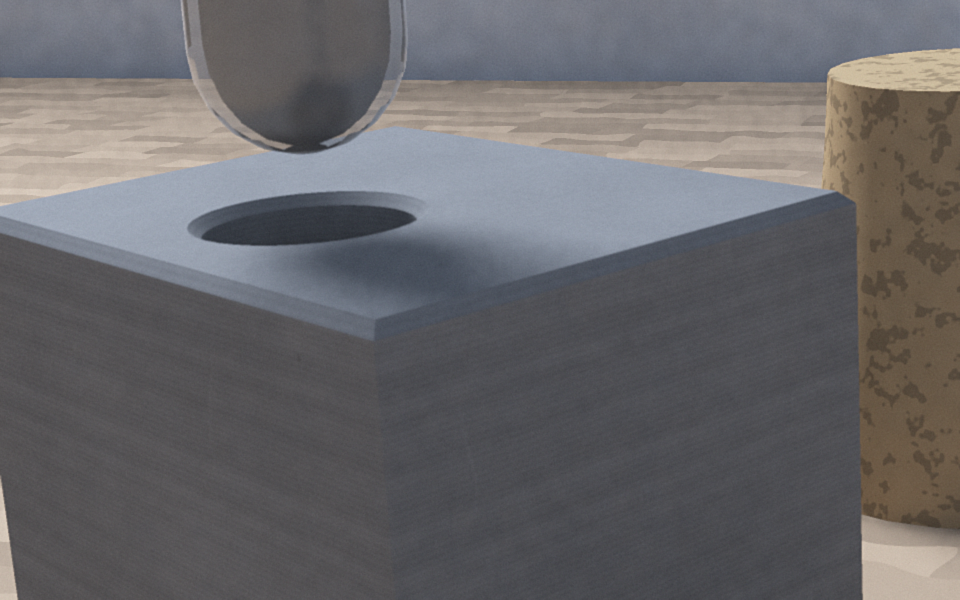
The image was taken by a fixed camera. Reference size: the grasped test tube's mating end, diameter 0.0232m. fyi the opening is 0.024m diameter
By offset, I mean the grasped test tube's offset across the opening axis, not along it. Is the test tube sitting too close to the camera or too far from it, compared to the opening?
Too close

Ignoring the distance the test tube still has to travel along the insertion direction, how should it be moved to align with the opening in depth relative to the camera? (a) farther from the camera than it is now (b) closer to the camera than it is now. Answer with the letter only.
a

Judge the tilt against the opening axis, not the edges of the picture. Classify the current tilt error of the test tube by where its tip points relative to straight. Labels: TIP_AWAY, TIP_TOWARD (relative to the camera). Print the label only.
TIP_AWAY

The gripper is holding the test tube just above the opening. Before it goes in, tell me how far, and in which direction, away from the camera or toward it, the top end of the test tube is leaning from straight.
4 degrees, toward the camera

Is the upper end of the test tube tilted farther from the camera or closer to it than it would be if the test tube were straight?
closer
